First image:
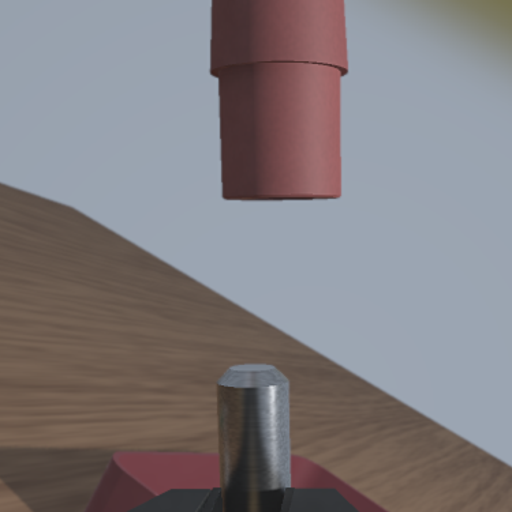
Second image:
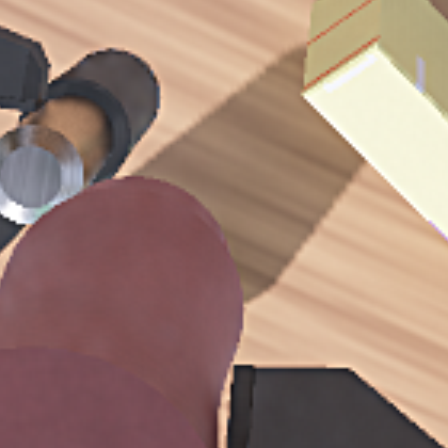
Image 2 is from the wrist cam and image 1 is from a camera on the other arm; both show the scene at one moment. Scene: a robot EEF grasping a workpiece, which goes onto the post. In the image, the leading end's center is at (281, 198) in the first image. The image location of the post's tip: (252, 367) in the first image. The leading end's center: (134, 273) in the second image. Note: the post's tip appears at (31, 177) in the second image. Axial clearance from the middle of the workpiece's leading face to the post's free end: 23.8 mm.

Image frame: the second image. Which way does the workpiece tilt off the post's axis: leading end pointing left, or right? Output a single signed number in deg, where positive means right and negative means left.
-1
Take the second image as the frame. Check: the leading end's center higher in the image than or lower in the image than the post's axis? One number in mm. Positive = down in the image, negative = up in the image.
6
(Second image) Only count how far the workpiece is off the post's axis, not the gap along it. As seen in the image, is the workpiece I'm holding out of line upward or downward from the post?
downward
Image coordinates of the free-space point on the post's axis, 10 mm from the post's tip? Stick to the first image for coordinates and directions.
(250, 297)
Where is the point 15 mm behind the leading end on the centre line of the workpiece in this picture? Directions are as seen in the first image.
(279, 95)
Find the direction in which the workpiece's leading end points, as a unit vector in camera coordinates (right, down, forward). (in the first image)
[0.01, 0.98, 0.19]
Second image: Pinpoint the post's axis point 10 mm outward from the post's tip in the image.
(19, 189)
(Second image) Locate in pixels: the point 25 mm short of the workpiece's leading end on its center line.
(115, 325)
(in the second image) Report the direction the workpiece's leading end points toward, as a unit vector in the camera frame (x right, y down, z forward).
[0.05, -0.13, 0.99]
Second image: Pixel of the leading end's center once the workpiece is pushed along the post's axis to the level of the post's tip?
(150, 235)
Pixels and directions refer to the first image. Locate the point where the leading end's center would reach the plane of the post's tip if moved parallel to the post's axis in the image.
(284, 354)
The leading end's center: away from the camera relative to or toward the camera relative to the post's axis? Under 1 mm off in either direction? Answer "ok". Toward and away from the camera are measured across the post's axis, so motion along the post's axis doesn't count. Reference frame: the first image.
Away
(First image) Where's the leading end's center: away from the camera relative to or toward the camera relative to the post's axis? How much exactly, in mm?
13 mm away
